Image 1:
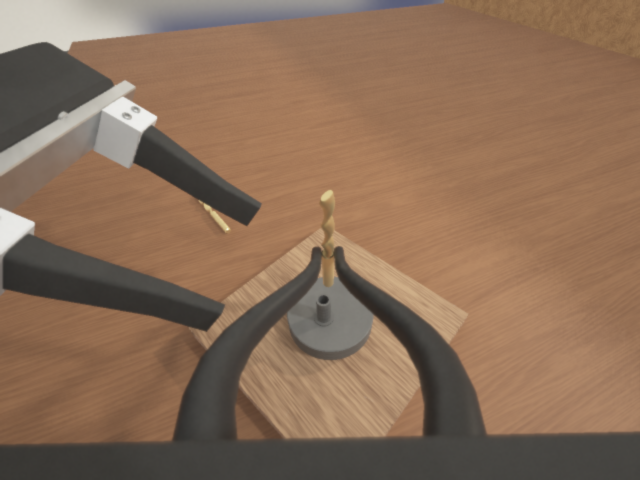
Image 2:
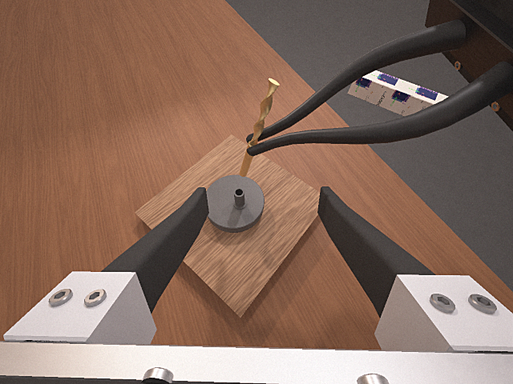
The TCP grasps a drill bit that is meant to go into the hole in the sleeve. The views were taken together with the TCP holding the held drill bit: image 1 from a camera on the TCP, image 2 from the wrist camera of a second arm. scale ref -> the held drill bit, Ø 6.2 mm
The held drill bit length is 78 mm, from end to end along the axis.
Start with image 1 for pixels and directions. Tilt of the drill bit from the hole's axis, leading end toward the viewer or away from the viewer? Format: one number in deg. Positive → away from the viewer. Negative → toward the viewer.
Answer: 12.5

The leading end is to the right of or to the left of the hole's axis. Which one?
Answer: Right

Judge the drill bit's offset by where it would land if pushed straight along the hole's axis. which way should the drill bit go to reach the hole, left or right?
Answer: left

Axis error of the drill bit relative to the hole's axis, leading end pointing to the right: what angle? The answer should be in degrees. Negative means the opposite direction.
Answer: 0.3

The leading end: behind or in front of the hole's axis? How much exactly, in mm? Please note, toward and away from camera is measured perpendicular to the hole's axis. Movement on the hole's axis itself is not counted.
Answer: In front, 4 mm
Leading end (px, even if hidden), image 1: [328, 282]
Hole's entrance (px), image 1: [323, 299]
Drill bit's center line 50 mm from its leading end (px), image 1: [327, 235]
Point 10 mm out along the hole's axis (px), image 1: [323, 290]
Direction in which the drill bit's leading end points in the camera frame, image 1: [0.00, 0.53, 0.85]
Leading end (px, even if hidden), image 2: [242, 174]
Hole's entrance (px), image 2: [239, 192]
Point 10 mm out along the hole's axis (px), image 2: [238, 186]
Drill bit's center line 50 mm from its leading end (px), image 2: [259, 125]
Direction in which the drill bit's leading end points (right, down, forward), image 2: [-0.24, 0.47, 0.85]
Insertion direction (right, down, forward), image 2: [-0.02, 0.48, 0.88]
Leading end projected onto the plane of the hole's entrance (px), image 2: [243, 188]
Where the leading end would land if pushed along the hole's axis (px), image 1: [328, 305]
